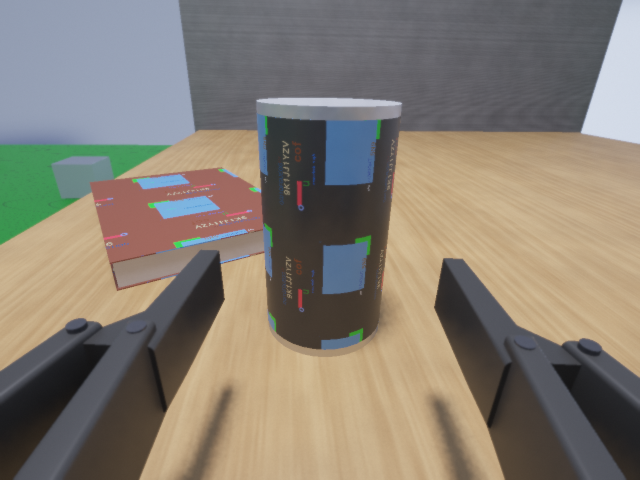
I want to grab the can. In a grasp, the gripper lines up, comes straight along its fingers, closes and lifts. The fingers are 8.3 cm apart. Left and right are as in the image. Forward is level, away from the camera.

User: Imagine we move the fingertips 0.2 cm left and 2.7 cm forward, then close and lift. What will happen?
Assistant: It slips out as the fingers close.

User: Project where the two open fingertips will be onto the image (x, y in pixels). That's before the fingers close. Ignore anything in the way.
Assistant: (233, 246) and (416, 252)

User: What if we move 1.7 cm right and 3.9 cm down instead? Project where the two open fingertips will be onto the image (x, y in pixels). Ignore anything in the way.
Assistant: (271, 354) and (464, 362)
